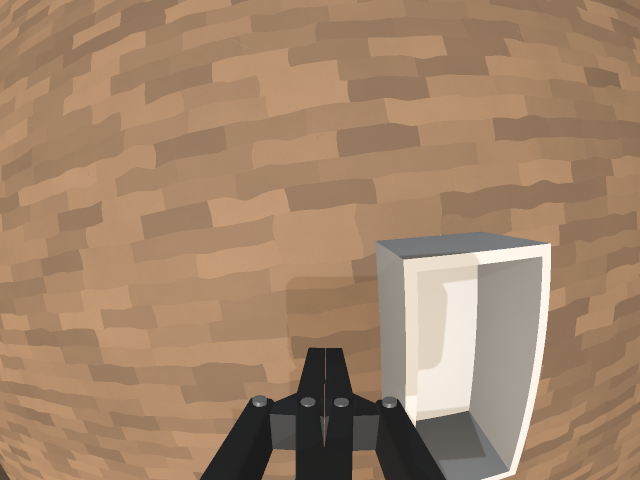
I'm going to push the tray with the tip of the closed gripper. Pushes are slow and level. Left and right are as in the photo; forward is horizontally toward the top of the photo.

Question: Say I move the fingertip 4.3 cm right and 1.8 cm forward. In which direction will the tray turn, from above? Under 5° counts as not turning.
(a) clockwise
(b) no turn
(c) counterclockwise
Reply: a

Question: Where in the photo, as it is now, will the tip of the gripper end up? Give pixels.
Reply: (420, 324)

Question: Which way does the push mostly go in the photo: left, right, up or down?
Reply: right

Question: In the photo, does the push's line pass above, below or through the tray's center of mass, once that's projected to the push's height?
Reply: Above it
